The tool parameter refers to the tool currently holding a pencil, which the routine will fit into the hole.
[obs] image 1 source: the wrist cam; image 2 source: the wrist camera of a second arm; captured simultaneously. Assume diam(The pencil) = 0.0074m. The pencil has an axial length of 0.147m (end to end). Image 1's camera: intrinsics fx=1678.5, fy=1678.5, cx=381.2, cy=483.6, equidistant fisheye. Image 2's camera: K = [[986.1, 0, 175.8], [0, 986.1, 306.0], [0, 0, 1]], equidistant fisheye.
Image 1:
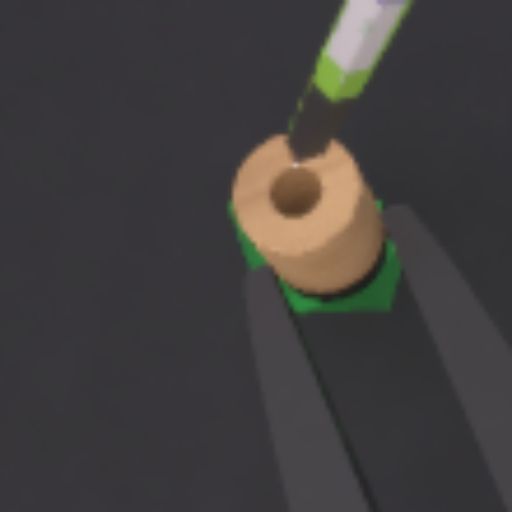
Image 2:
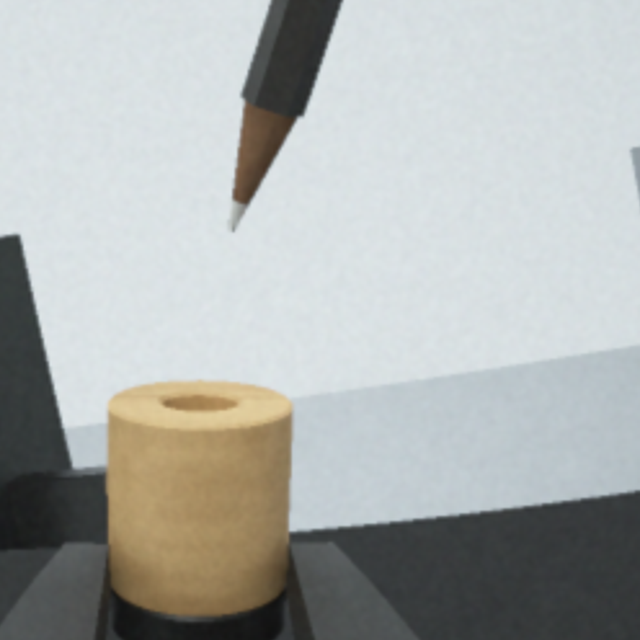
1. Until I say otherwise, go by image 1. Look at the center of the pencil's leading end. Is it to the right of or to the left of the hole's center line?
right
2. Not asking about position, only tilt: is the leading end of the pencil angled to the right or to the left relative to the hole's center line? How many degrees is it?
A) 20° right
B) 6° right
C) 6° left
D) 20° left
D
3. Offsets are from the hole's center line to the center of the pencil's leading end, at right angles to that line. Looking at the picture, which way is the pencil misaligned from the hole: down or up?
Down
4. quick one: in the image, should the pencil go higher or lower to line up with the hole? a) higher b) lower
a
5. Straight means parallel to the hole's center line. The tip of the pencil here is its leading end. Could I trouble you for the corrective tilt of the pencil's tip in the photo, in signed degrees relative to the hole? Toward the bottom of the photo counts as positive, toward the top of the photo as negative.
+7°
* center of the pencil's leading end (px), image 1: (295, 163)
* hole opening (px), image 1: (295, 190)
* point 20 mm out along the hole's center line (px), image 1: (268, 148)
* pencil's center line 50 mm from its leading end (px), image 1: (343, 68)
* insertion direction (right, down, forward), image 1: [0.18, 0.18, 0.97]
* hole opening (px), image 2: (200, 400)
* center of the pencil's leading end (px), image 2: (230, 231)
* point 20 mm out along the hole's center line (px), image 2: (201, 236)
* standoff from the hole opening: 21.1 mm
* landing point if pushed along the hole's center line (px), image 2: (228, 411)
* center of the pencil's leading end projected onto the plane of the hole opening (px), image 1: (322, 207)
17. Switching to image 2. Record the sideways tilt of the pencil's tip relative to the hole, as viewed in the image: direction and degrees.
Left, 17°
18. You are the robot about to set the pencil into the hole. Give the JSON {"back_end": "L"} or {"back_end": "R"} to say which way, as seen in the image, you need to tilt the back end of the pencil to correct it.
{"back_end": "L"}
